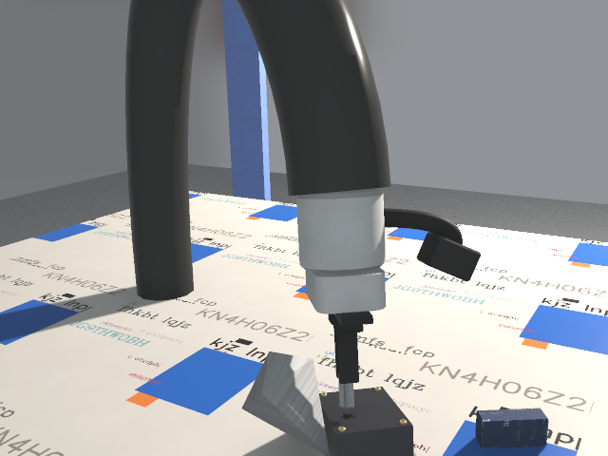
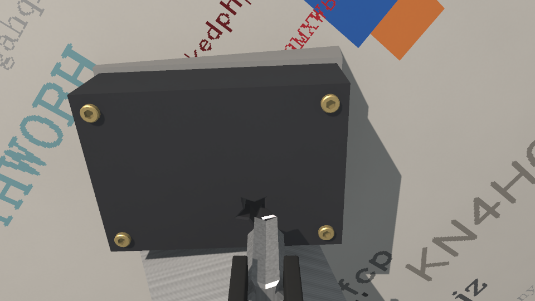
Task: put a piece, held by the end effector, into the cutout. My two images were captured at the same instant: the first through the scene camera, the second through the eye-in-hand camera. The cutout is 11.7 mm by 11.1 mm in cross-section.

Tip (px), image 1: (347, 406)
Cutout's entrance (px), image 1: (346, 415)
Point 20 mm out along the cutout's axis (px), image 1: (345, 390)
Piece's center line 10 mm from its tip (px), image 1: (346, 393)
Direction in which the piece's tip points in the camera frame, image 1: [0.05, 0.99, 0.11]
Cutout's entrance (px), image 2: (254, 211)
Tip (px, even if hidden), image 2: (265, 228)
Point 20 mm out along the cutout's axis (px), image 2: (253, 254)
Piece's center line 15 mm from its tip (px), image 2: (265, 262)
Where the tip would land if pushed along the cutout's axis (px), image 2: (265, 211)
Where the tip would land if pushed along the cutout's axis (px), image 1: (347, 417)

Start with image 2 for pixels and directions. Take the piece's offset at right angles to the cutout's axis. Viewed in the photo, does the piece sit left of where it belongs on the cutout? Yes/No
No

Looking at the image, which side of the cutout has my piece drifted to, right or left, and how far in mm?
Right, 3.5 mm

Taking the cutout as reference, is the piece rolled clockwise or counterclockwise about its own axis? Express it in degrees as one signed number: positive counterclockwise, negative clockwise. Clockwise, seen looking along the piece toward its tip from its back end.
-2.5

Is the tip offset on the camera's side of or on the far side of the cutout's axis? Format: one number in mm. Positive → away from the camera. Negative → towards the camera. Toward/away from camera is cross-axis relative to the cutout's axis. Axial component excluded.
-0.2

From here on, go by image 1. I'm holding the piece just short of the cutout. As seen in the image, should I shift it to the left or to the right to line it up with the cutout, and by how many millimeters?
To the left, 0.6 mm
